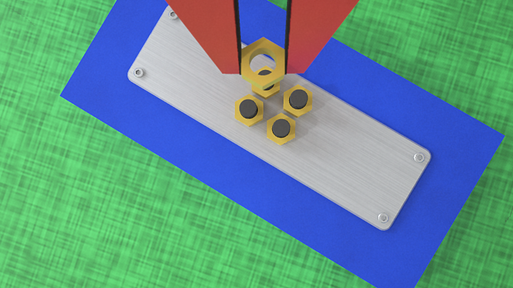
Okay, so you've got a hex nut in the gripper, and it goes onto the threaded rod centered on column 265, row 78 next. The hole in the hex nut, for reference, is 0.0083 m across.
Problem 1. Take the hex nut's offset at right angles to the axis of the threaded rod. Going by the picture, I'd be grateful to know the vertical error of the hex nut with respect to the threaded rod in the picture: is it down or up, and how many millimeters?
Down, 7 mm

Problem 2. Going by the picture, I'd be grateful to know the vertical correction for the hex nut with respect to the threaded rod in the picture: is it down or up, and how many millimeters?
Up, 7 mm
